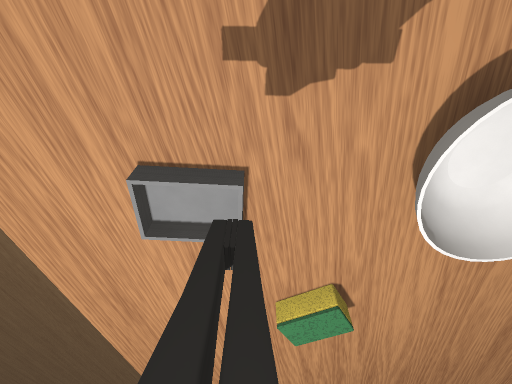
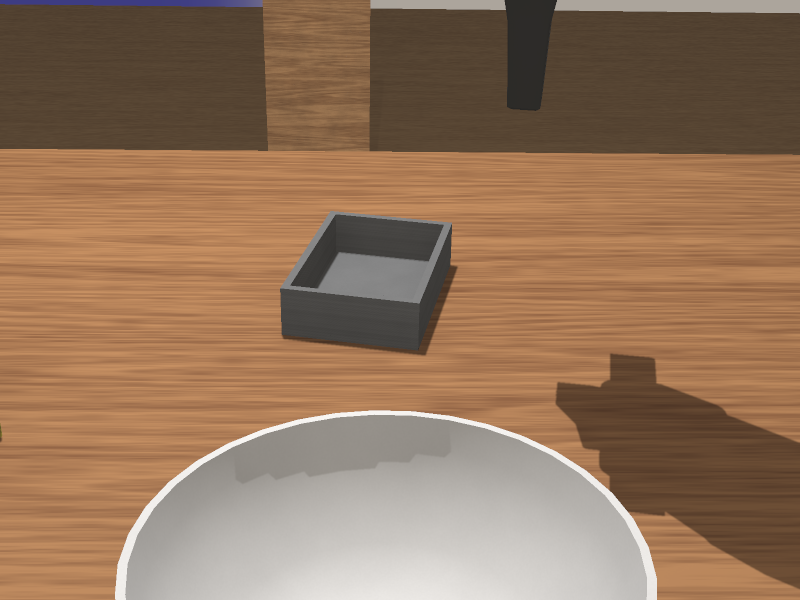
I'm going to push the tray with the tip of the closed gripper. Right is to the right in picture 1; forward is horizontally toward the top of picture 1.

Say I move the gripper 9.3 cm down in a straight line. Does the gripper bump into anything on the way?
No
